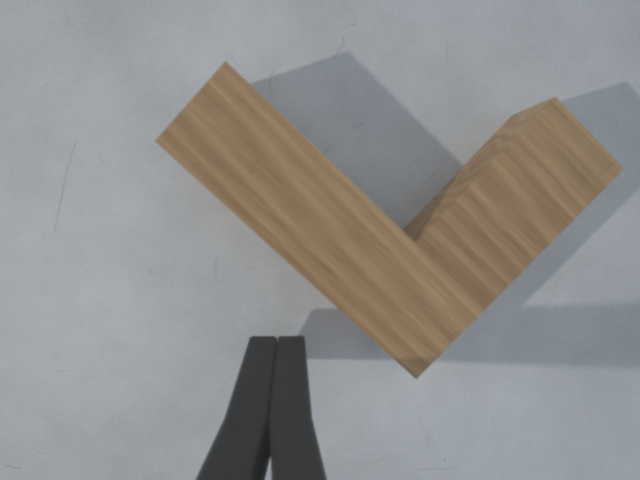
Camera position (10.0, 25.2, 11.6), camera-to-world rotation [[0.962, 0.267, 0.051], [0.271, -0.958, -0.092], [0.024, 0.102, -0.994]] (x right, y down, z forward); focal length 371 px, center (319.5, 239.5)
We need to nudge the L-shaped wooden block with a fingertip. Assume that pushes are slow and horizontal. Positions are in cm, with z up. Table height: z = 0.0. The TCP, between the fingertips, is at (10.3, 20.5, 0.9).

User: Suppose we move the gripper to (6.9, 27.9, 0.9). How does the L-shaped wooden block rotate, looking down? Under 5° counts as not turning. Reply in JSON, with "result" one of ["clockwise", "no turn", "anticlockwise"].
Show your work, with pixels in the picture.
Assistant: The push goes from (278, 355) to (227, 75).
In the picture, it goes mostly up.
The center of mass is at (386, 218).
The push's line passes left of the center of mass.
Pushing up, left of the center of mass, turns it clockwise.
Answer: {"result": "clockwise"}

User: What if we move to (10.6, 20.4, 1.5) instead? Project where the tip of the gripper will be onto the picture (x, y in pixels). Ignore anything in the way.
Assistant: (285, 372)

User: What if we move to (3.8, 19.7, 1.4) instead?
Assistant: (43, 333)
